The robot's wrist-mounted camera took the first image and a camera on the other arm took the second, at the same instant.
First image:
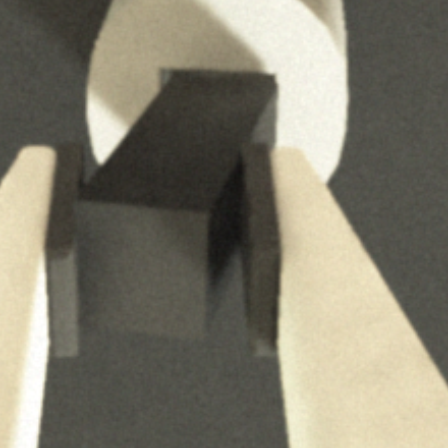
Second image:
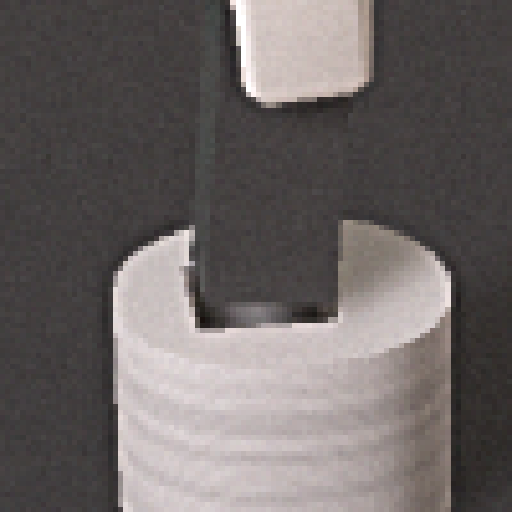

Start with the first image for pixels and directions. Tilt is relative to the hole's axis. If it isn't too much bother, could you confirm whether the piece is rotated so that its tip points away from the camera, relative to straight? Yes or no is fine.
Yes
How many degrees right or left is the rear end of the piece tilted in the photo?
8° left.
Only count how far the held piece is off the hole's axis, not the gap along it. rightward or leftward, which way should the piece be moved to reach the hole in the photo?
leftward
